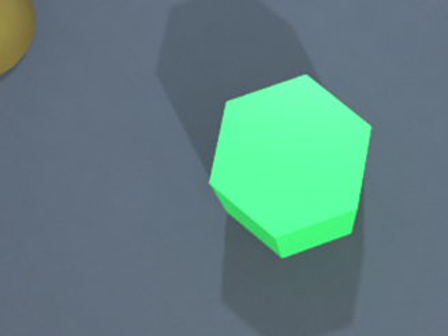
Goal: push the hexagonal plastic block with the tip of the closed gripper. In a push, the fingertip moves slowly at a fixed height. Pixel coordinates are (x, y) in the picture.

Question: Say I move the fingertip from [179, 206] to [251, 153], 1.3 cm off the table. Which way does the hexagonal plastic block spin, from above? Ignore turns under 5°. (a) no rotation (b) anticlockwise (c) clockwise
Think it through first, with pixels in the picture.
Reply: In the picture, it goes mostly right.
The center of mass is at [293, 172]. Projected to the push's height, it's at [294, 178].
The push's line passes above the center of mass.
Pushing right, above the center of mass, turns it clockwise.
Answer: c
